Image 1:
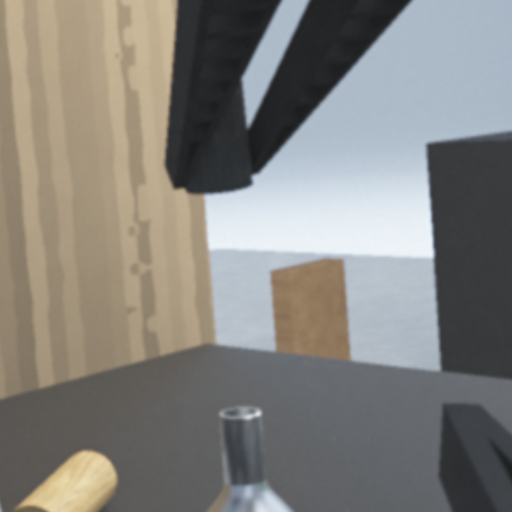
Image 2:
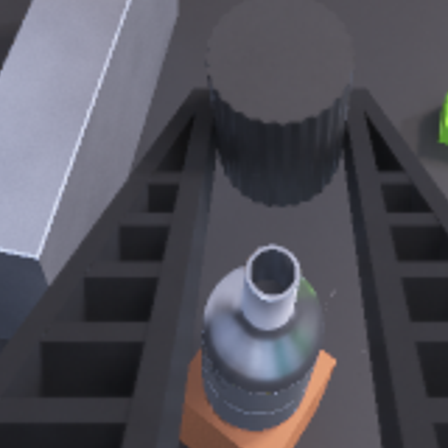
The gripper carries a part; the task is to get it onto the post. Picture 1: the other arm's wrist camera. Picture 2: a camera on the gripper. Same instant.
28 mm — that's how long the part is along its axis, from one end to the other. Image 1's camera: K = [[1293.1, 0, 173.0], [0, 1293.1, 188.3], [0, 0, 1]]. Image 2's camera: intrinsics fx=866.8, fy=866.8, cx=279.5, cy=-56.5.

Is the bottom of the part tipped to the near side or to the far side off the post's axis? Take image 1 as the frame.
Far side
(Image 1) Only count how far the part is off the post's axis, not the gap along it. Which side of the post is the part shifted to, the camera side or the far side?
The camera side, 4.9 mm.
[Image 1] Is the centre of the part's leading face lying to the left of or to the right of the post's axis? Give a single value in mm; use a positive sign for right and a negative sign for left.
-0.9
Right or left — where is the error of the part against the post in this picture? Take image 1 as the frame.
Left
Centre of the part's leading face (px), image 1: x=219, y=187
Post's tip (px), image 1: x=240, y=412
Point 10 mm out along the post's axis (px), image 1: x=237, y=375
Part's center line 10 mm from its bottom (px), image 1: x=215, y=149
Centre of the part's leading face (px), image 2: x=280, y=147
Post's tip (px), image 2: x=272, y=271
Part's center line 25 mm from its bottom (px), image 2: x=280, y=65
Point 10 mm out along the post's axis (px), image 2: x=276, y=252
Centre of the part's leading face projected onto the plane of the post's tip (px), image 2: x=258, y=292
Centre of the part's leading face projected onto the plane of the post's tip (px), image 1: x=237, y=417
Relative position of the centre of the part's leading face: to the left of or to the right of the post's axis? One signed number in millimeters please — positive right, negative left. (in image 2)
-2.1
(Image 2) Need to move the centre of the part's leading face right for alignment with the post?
Yes
